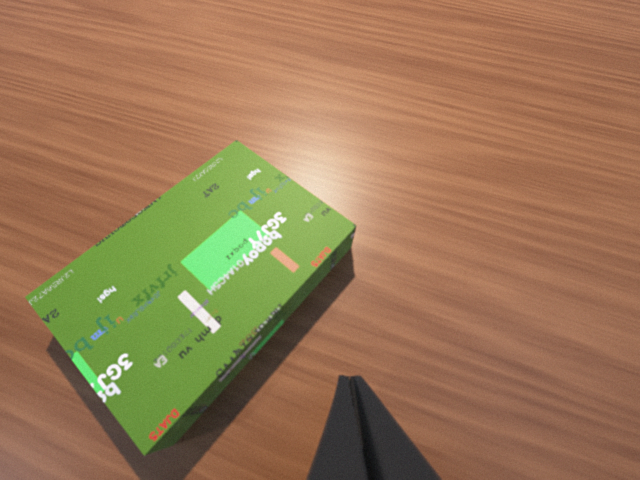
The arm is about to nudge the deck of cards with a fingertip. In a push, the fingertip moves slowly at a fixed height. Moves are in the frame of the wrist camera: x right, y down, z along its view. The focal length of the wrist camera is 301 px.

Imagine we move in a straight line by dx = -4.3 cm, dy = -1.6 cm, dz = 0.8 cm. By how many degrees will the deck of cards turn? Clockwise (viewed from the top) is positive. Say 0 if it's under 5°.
13

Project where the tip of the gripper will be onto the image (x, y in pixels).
(216, 330)

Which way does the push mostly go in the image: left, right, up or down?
left

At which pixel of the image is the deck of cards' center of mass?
(209, 268)

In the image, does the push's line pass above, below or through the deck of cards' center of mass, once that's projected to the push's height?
Below it
